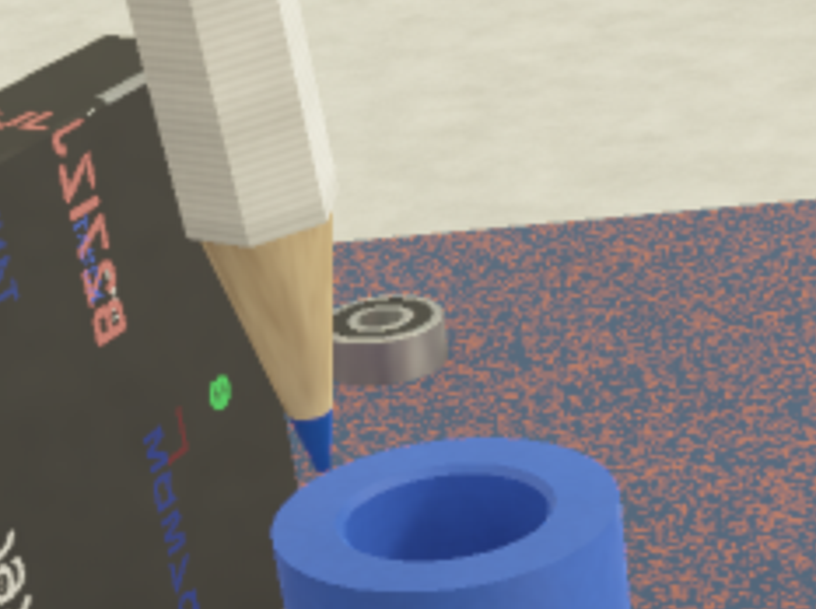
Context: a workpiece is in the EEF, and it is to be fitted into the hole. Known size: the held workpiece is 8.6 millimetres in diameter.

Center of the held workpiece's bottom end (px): [323, 469]
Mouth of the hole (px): [445, 510]
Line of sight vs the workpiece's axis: 63.6°
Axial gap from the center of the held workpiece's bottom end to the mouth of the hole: 2.5 mm
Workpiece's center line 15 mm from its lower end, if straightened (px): [279, 206]
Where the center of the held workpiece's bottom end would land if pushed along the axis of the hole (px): [330, 510]
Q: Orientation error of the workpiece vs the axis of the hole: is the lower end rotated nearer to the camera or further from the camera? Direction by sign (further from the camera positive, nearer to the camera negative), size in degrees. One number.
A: 3.2
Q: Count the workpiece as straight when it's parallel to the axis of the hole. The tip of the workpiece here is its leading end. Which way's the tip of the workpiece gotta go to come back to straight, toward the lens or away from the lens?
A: Toward
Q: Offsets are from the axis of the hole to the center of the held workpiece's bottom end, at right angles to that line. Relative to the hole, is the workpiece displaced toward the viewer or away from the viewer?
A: Away from the viewer
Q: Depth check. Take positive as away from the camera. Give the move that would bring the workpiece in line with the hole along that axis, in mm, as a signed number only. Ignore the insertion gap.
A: -2.2
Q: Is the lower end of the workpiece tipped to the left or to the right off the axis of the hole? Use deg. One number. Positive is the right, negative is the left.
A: 3.3
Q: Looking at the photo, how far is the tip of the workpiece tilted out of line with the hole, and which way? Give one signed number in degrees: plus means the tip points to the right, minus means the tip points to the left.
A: 3.3°
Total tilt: 4.6°
